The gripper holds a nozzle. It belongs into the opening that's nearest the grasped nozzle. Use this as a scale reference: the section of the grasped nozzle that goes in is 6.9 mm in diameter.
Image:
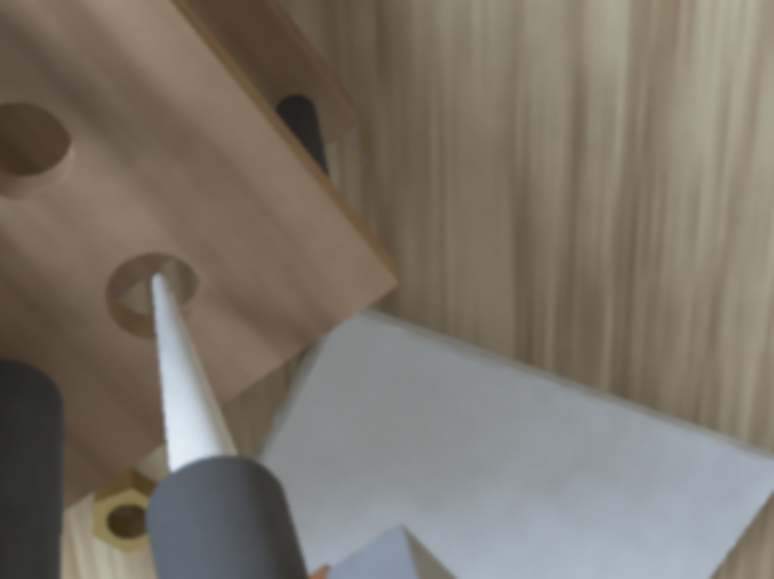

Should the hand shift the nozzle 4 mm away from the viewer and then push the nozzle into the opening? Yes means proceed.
No. Swing the nozzle's tail end 6 degrees to the left, pivoting on its tip. Then make that move, and slide it straight in.
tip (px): [159, 280]
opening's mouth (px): [154, 297]
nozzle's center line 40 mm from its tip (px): [220, 527]
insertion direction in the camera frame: [-0.09, -0.68, 0.73]
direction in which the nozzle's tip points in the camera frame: [-0.19, -0.68, 0.71]
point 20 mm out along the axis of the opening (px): [160, 406]
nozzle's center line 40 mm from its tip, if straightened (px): [172, 524]
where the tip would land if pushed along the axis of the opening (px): [158, 264]
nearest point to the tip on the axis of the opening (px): [155, 313]
